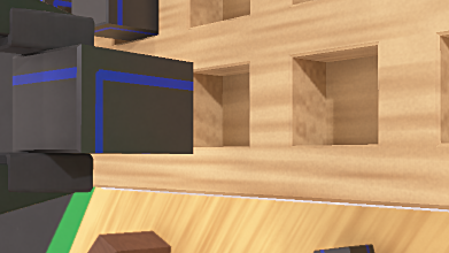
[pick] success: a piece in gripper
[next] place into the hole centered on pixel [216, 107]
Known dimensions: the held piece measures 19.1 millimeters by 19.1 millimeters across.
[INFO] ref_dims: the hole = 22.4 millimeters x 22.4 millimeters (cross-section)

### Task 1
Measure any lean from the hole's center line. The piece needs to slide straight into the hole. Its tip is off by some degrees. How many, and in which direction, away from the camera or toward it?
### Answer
8.6 degrees, away from the camera.
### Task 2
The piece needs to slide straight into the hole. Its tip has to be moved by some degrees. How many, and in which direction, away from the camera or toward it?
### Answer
8.6 degrees, toward the camera.
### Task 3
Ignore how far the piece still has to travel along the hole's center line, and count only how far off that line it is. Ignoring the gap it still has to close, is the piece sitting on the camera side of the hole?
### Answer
Yes
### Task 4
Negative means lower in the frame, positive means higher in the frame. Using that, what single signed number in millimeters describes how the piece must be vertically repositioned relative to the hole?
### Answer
+1.8 mm
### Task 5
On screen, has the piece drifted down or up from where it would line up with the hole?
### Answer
Down
